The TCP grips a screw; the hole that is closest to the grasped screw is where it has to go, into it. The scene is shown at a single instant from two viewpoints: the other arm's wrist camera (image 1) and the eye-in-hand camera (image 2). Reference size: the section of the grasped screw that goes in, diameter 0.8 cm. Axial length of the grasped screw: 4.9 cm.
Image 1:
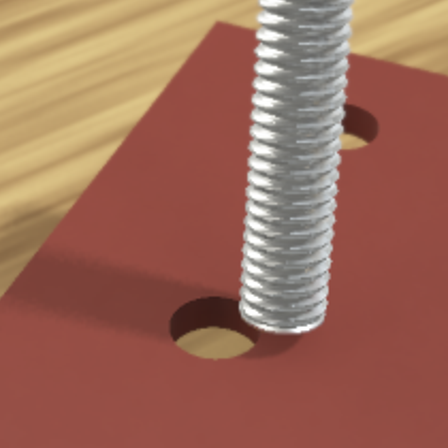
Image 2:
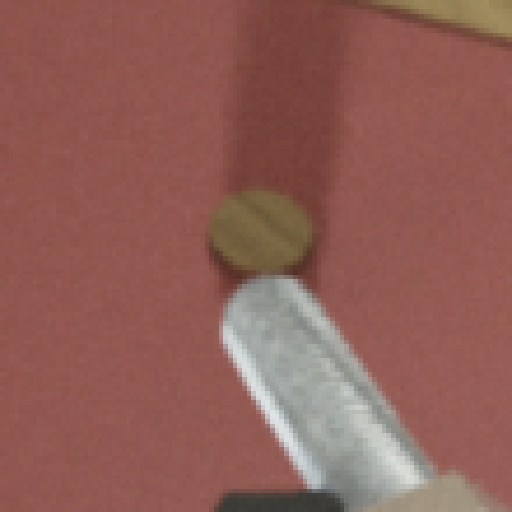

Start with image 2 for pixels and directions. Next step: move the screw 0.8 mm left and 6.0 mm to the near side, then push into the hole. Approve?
No. Tilt the screw's tail end 13 deg left, pivoting on its tip. Then make that move, and slide it straight in.
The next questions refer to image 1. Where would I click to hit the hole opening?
(215, 327)
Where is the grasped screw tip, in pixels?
(282, 316)
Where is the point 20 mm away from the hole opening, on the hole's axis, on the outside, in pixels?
(221, 148)
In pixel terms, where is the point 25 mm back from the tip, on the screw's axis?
(302, 49)
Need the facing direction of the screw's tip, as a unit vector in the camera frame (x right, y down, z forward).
[-0.05, 0.87, 0.50]
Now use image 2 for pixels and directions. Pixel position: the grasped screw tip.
(269, 319)
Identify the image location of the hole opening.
(260, 240)
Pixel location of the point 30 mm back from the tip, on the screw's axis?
(375, 486)
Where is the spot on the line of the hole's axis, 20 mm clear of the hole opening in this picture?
(259, 343)
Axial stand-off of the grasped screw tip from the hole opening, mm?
2.0 mm
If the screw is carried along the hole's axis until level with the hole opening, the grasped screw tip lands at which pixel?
(269, 310)
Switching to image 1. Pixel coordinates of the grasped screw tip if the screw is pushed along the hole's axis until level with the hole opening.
(281, 332)
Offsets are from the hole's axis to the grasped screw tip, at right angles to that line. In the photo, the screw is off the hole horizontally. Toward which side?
The right side
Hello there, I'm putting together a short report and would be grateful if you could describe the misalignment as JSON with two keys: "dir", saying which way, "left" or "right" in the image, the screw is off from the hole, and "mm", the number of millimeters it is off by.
{"dir": "right", "mm": 6.0}
